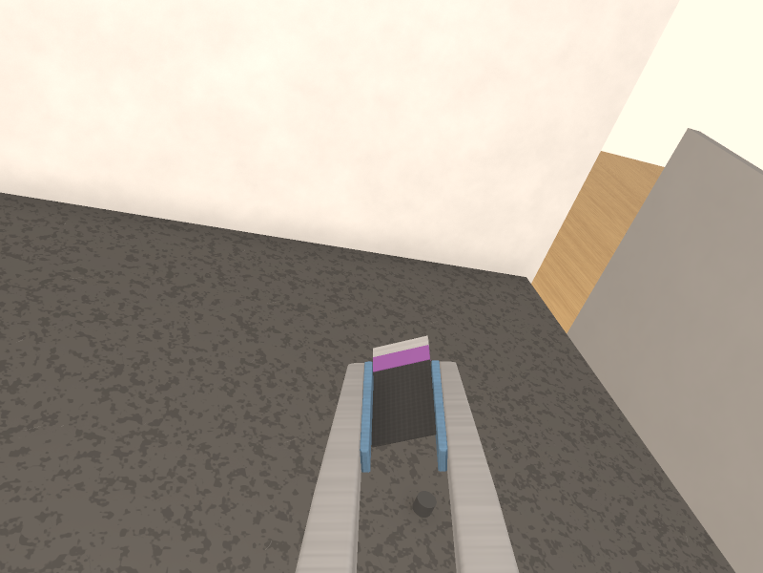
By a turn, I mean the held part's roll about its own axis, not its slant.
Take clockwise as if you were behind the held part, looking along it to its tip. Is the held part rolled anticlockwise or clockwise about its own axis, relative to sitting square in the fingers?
Anticlockwise
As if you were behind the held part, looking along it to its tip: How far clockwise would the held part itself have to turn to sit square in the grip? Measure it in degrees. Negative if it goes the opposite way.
14.5
